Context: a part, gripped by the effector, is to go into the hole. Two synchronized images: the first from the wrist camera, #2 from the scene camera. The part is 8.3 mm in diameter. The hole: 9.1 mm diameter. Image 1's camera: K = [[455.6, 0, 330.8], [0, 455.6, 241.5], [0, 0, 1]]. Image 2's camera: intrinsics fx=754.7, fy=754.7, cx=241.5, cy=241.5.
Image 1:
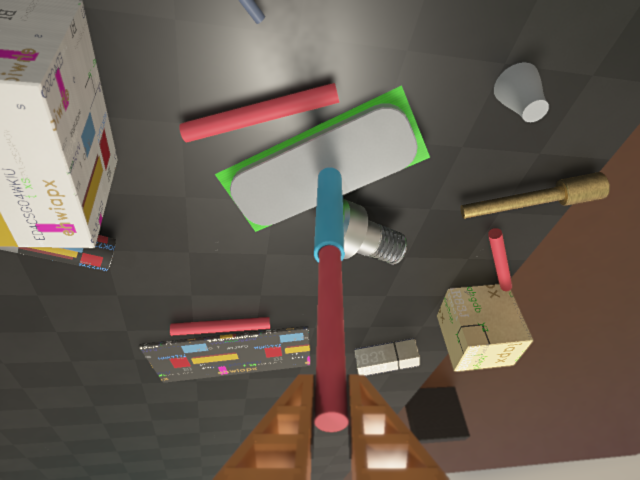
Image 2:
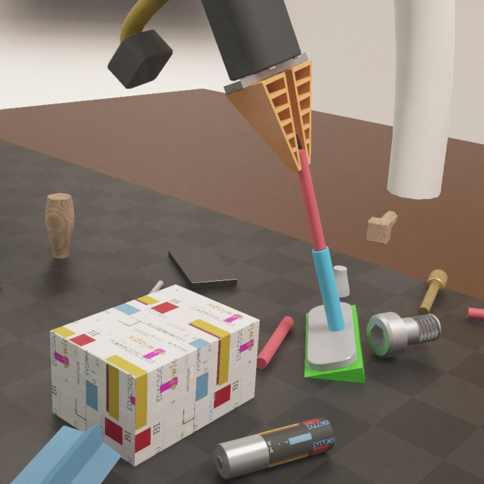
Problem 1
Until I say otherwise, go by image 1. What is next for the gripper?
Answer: It's lined up and straight, so slide it straight in.
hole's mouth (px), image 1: (329, 254)
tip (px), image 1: (330, 254)
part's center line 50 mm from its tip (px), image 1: (330, 359)
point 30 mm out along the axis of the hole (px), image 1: (329, 310)
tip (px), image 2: (319, 248)
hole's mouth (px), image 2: (319, 248)
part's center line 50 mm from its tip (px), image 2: (305, 179)
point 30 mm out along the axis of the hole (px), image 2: (311, 208)
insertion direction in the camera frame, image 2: [0.23, 0.92, 0.31]
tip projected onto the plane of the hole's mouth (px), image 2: (319, 248)
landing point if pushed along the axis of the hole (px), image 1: (330, 254)

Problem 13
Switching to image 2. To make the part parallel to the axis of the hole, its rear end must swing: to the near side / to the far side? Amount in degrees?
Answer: near side, 0.4°
